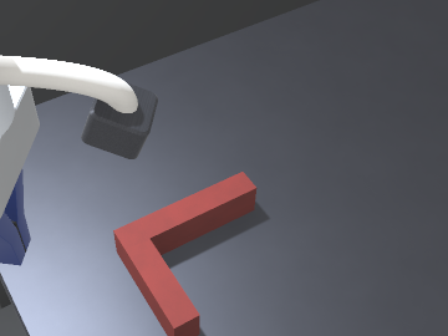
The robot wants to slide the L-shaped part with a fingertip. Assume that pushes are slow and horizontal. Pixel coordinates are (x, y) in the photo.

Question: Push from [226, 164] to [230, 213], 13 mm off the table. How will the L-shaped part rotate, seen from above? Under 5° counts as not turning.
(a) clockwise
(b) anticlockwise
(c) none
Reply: a
